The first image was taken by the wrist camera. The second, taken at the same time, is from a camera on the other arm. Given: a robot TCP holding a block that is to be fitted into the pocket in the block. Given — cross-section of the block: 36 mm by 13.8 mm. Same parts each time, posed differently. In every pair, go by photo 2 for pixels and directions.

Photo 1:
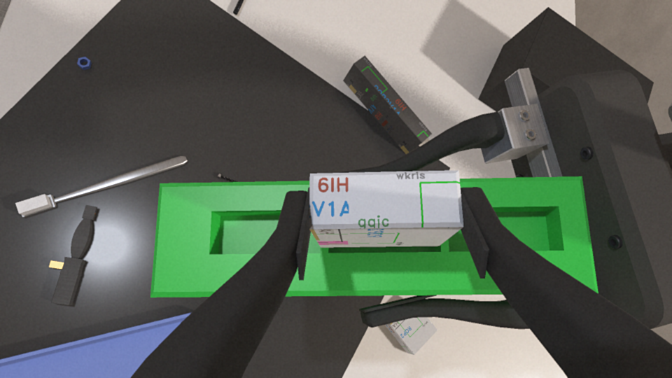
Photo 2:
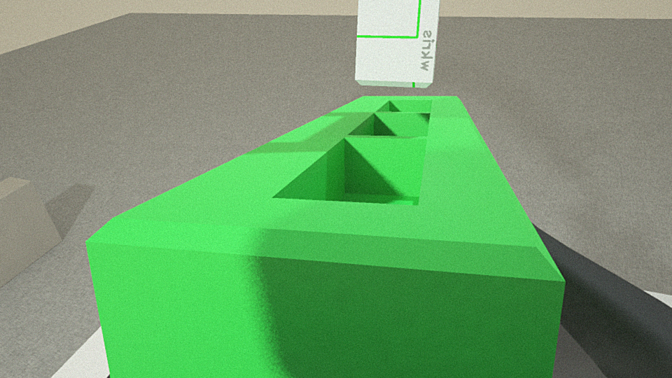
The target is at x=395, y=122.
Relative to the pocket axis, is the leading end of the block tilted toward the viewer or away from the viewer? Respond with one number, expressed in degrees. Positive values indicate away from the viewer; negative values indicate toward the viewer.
-1

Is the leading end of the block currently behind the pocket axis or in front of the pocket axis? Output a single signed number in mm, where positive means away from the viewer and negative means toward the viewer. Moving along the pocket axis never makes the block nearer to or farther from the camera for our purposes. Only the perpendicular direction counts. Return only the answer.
2
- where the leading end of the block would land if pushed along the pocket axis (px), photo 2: x=399, y=121
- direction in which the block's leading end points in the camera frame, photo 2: [-0.03, 0.96, 0.26]
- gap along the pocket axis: 8 mm

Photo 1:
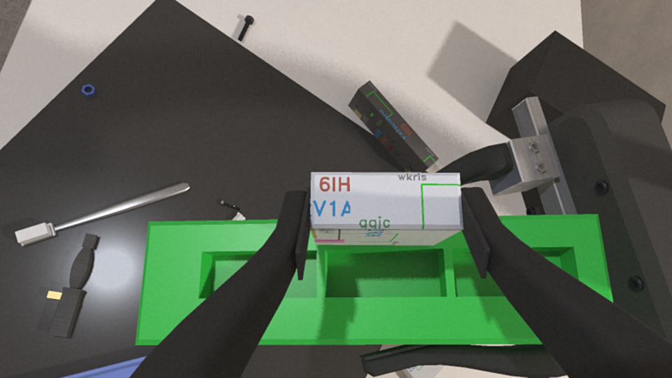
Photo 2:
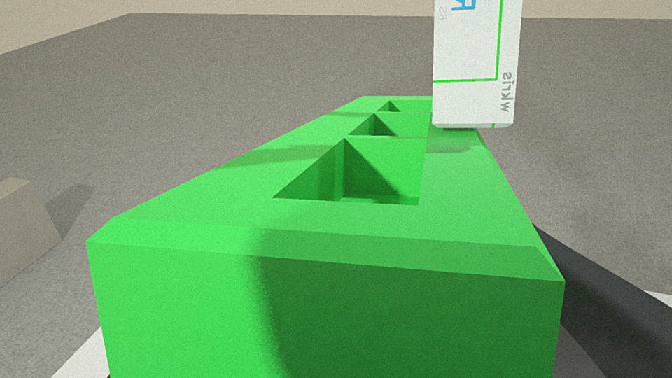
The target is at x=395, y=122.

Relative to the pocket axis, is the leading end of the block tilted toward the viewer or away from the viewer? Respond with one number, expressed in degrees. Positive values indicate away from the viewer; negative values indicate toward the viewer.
3
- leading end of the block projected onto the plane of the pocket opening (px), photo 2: x=466, y=121
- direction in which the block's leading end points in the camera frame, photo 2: [0.05, 0.95, 0.31]
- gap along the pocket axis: 2 mm
